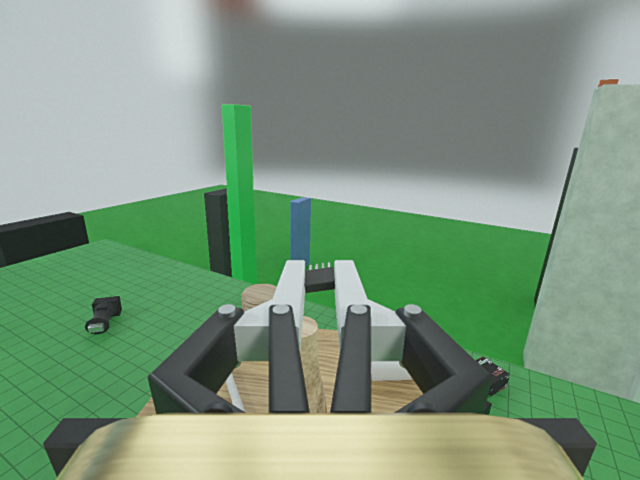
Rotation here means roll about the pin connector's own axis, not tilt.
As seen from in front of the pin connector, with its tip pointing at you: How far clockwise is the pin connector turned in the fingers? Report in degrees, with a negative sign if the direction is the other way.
9

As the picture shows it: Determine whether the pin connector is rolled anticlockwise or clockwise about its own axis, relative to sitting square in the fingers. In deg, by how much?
Anticlockwise, 9°

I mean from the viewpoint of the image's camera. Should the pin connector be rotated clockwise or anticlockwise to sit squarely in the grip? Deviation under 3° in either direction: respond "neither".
Clockwise

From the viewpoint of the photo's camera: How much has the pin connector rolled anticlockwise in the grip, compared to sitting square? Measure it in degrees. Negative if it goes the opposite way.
9
